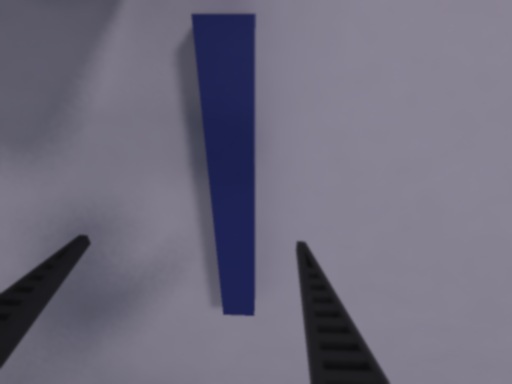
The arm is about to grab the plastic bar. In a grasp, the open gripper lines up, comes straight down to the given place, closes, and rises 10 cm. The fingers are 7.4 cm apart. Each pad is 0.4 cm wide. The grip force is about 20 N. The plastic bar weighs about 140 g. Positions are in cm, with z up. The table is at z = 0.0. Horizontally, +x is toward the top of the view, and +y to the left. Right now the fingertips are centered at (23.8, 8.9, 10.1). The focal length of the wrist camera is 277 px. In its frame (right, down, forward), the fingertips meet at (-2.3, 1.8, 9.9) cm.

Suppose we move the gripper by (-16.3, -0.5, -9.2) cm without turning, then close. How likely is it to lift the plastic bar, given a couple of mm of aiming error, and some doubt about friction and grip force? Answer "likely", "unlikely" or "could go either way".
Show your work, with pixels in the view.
Open fingertips: (202, 299) and (279, 301)
Their height above the table: 0.9 cm
Way in: clear.
The fingers overlap it by 1.3 cm from their tips.
Width at the pads: 2.8 cm
Once gripped, the pads press on it head-on.
Weight: about 140 g
Center of mass: (234, 205), 11.3 cm horizontally from the middle of where it's gripped
The pads can hold that.
Answer: likely

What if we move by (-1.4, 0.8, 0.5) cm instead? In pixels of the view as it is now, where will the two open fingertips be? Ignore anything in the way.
(73, 275) and (272, 282)

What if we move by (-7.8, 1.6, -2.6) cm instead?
(129, 305) and (254, 310)
